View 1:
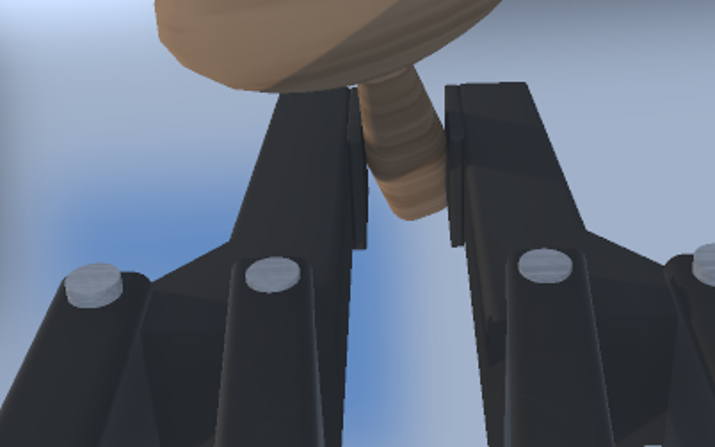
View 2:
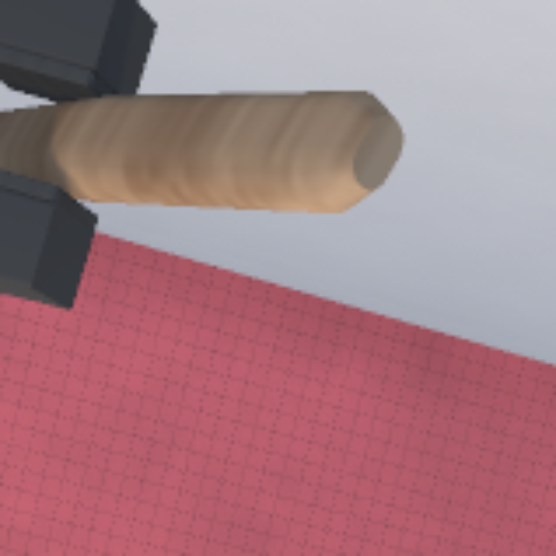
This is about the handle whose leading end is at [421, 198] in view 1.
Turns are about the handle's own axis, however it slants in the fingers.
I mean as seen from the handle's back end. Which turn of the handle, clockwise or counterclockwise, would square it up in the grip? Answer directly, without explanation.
Clockwise
